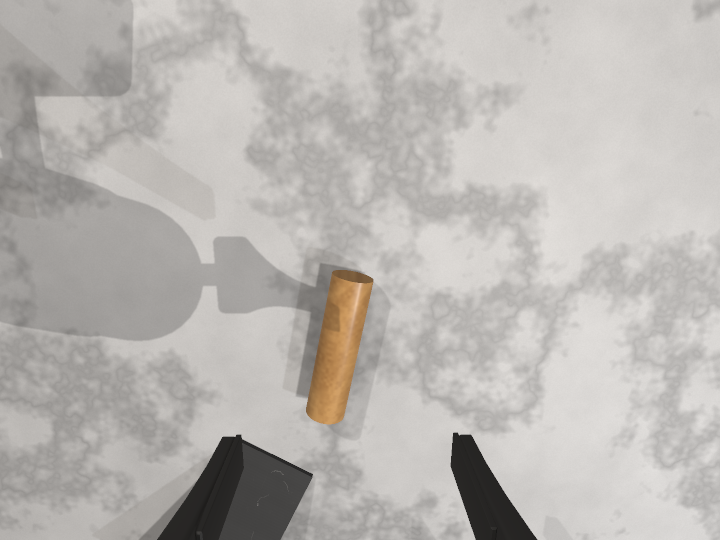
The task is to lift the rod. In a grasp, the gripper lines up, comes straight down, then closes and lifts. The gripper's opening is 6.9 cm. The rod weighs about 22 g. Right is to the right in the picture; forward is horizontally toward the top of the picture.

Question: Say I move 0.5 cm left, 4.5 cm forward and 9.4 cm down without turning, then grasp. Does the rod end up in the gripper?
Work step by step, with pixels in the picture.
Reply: Open fingertips: [273, 257] and [403, 258]
Their height above the table: 1.7 cm
Way in: clear.
Between the pads: nothing. They close 0.3 cm to the side of it.
Answer: No
